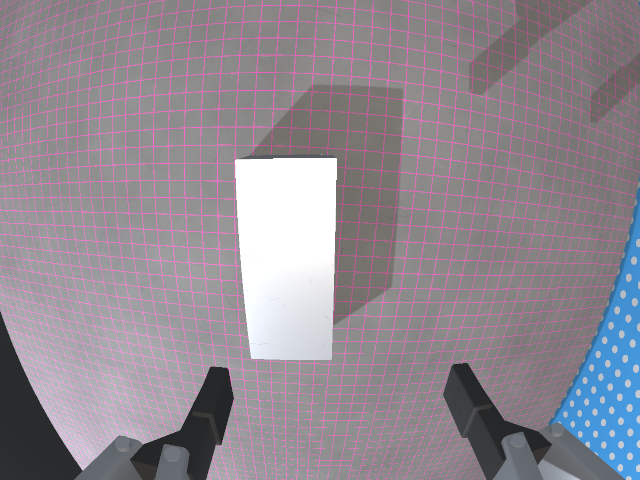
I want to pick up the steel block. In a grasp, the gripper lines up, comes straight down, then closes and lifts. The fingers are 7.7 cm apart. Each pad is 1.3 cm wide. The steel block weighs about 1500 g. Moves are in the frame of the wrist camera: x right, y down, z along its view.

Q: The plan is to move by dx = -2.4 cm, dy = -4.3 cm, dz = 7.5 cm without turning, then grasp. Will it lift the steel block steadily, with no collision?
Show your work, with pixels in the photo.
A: Open fingertips: (222, 252) and (359, 254)
Their height above the table: 1.9 cm
Way in: clear.
The fingers overlap it by 1.6 cm from their tips.
Width at the pads: 4.7 cm
Once gripped, the pads press on it head-on.
Weight: about 1500 g
Center of mass: (289, 259), 0.4 cm horizontally from the middle of where it's gripped
The pads can hold that.
Answer: Yes
